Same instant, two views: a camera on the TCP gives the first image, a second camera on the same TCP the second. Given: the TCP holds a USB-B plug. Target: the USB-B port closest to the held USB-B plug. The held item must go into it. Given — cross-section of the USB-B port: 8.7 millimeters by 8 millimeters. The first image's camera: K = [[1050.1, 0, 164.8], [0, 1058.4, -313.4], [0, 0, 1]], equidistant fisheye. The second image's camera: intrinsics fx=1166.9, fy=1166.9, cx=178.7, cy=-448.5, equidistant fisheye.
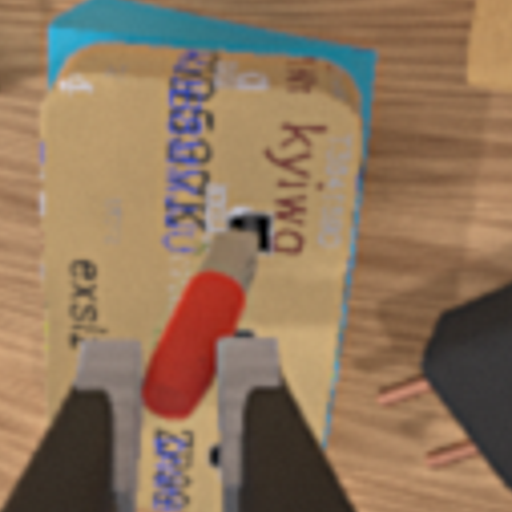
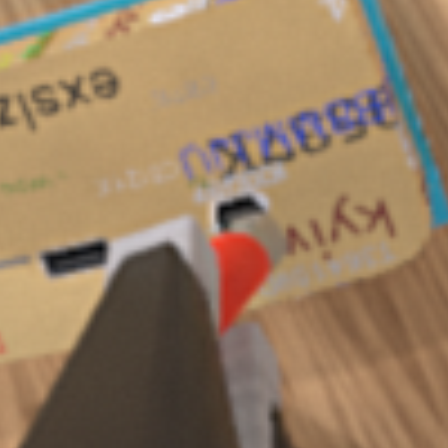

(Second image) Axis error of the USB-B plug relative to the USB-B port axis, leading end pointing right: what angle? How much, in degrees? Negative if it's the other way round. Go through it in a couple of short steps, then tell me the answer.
Leading end at [259, 235]
20 mm back along its center line: [220, 280]
If it were straight, that would be at [249, 298]
The difference has a component of 32.1 px left
At about 7.01 px/mm, that's 32.1 / 7.01 = 4.6 mm
Its tail end leans asin(4.6 / 20) = 13° that way, so its leading end points right
Answer: 13
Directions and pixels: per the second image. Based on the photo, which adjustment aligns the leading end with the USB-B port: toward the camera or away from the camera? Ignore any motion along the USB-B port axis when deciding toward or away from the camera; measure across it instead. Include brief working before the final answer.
The second image: leading end at [259, 235], USB-B port at [240, 217]
The first image: leading end at [238, 246], USB-B port at [248, 232]
Let g be the gap along the axis, d the offset away from the second image's camera, and s the offset to the right in the second image
s ≈ 3.5 mm
In the second image it looks 2.5 mm out along the axis: 0.47 g + 0.88 d - 0.02 s = 2.5
In the first image it looks -1.5 mm across the axis (right is positive): 0.9 d + 0.44 s = -1.5
Solving: g = 11.8 mm, d = -3.4 mm
Answer: Away
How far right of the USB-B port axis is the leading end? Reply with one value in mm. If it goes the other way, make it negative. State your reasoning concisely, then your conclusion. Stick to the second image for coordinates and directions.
Leading end at [259, 235], USB-B port at [240, 217]
Gap along the axis ≈ 11.8 mm
Pushed straight in, it lands at [264, 203]
Its miss has a component of 21.0 px right
Scale that way ≈ 5.96 px/mm
Offset = 21.0 / 5.96 = 3.5 mm
Answer: 3.5
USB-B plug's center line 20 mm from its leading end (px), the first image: [202, 325]
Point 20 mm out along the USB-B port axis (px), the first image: [240, 295]
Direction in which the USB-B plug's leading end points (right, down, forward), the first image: [0.33, -0.21, 0.92]
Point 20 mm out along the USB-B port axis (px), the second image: [229, 274]
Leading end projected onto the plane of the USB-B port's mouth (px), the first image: [243, 211]
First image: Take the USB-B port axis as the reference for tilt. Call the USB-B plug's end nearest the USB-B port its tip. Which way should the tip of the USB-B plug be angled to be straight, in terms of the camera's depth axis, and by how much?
Away from the camera, 10°
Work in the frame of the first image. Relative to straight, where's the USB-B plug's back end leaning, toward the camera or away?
It's leaning away from the camera.
